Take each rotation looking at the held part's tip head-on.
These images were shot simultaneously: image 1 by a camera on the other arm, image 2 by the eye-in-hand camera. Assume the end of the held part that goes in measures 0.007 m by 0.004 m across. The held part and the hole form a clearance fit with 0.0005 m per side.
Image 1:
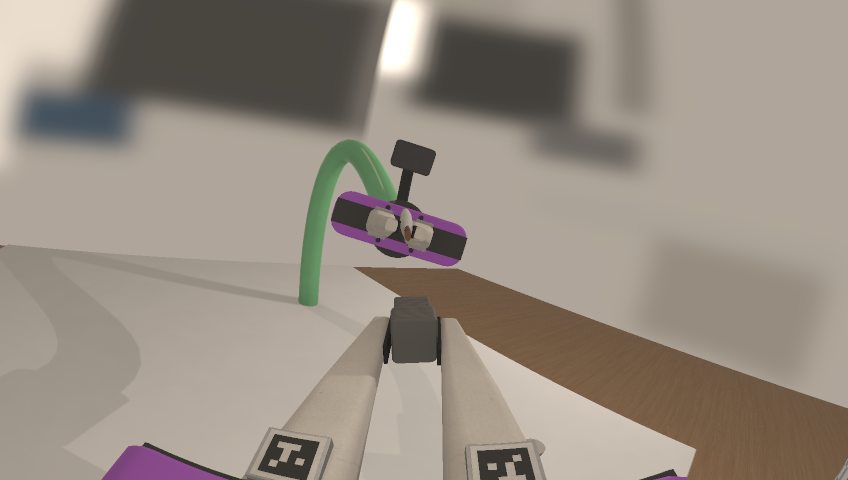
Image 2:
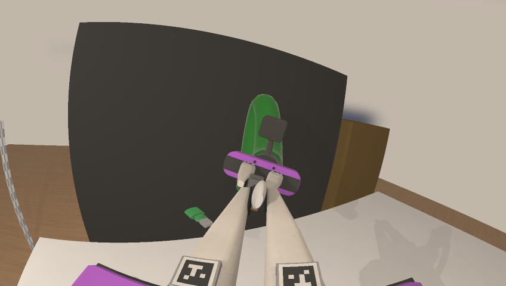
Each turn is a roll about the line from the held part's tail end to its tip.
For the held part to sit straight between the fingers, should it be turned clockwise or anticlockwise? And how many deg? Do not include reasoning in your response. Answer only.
Clockwise, 20°

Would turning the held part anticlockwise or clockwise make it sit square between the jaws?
Clockwise
